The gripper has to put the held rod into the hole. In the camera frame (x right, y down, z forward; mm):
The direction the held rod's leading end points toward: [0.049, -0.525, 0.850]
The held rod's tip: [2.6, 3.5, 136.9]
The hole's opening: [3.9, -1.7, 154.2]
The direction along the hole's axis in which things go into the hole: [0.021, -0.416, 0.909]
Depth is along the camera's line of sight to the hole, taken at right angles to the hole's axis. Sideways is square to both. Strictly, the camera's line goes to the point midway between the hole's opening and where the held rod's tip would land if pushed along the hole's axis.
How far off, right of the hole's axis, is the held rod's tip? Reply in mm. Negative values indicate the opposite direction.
-0.9

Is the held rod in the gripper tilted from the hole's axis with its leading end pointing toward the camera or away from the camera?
Toward

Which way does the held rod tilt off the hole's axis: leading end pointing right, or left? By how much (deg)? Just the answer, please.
2 degrees right

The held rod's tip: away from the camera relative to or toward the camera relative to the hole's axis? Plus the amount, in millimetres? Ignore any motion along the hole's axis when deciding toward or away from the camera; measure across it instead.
2.5 mm toward
